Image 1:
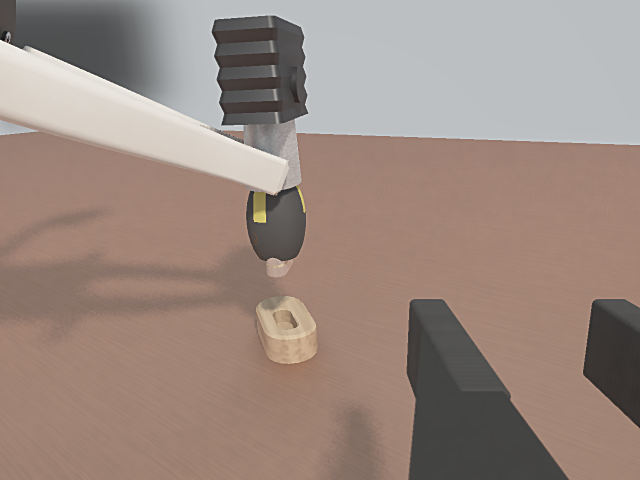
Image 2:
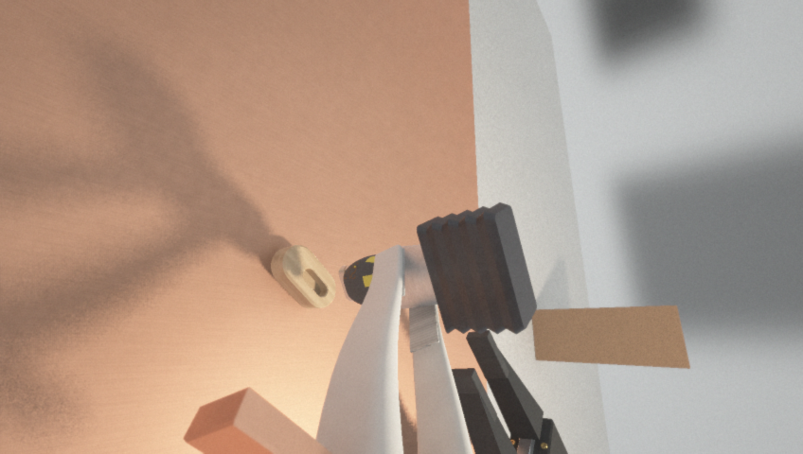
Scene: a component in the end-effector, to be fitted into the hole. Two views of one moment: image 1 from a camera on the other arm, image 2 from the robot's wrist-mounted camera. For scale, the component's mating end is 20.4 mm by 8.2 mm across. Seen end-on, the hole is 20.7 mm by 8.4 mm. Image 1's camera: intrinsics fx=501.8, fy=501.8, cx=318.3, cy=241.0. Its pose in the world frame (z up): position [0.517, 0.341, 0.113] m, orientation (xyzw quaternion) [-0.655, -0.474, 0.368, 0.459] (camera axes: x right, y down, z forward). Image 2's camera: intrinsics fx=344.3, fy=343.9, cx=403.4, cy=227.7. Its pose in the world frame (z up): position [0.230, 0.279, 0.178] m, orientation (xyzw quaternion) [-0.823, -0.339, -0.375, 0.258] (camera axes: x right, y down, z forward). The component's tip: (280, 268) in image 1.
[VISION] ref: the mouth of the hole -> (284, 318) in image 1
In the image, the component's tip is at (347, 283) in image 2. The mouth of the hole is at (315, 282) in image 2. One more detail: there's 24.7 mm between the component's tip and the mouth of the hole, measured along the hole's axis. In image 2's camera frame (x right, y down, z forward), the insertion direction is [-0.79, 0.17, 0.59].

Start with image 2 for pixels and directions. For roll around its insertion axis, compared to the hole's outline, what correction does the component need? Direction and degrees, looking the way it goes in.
Counterclockwise 26°
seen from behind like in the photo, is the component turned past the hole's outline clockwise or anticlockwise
clockwise
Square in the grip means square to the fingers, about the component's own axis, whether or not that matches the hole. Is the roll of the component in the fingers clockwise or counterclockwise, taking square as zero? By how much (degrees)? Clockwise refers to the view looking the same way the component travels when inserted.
Clockwise, 26 deg
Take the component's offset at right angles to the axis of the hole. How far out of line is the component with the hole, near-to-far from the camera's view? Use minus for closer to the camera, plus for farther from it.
+1.3 mm
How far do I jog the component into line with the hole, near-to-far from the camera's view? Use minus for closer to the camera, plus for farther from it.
-1.3 mm
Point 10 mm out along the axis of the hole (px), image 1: (283, 297)
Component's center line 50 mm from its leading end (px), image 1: (271, 149)
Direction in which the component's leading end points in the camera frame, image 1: [0.05, 0.95, 0.31]
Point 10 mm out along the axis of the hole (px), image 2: (327, 281)
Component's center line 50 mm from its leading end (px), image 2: (421, 275)
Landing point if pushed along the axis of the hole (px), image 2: (318, 286)
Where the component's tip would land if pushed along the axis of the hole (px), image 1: (284, 321)
